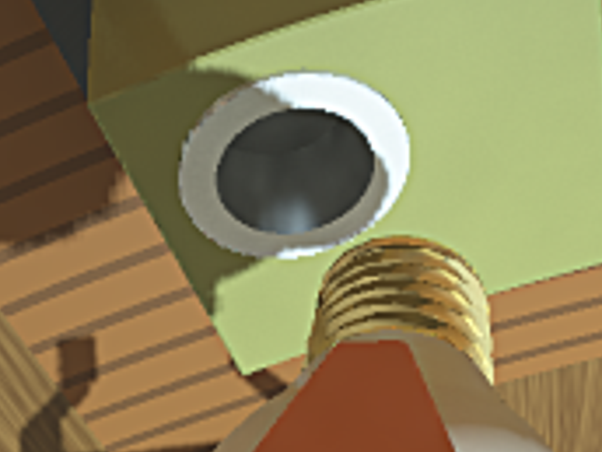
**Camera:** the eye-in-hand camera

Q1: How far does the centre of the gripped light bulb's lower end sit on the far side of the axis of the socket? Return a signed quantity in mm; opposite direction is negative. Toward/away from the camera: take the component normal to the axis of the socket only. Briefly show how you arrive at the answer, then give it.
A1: Leading end at [402, 305], socket at [295, 173]
Gap along the axis ≈ 34.4 mm
Pushed straight in, it lands at [358, 172]
Its miss has a component of 16.8 px farther from the camera
Scale that way ≈ 4.45 px/mm
Offset = 16.8 / 4.45 = 3.8 mm
Answer: 3.8

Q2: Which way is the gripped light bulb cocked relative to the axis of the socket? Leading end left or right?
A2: Right

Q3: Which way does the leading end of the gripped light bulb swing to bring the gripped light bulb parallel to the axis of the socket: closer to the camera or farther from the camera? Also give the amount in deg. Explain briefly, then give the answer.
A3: If it were straight, the gripped light bulb would be seen about 47° from end-on
It's seen about 32° from end-on
Its rear end leans 47 - 32 = 15° closer to the camera, so its leading end points farther from the camera
Answer: 15 deg closer
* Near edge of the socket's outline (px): [275, 111]
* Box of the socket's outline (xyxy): [215, 107, 374, 233]
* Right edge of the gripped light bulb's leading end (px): [480, 292]
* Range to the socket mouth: 16.6 cm
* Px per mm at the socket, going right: 5.9
